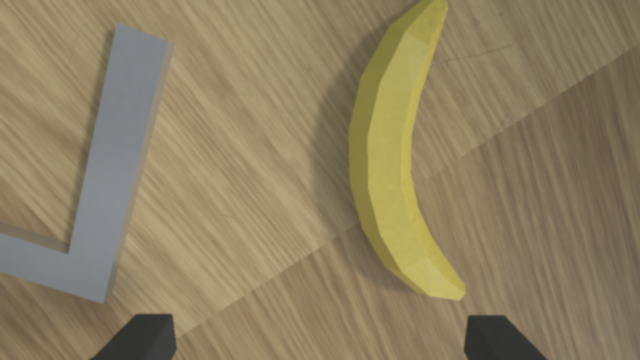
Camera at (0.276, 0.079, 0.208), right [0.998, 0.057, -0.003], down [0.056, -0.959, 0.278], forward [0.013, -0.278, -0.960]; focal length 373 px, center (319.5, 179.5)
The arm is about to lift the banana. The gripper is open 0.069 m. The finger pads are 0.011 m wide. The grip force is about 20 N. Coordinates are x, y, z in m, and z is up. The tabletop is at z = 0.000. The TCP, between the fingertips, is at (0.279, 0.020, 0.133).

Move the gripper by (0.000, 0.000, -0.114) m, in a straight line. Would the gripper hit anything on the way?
Yes.

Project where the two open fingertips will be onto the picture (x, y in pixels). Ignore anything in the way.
(255, 188) and (385, 189)

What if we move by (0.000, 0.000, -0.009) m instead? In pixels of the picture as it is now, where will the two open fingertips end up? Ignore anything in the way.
(188, 308) and (451, 309)

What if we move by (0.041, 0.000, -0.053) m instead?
(338, 243) and (521, 244)

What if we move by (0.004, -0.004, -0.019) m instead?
(213, 301) and (452, 302)

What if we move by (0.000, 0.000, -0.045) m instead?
(222, 247) and (418, 248)

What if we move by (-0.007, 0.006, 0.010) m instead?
(119, 340) and (453, 342)

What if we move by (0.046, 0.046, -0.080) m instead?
(355, 112) and (523, 113)

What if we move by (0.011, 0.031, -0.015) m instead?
(233, 192) and (504, 193)
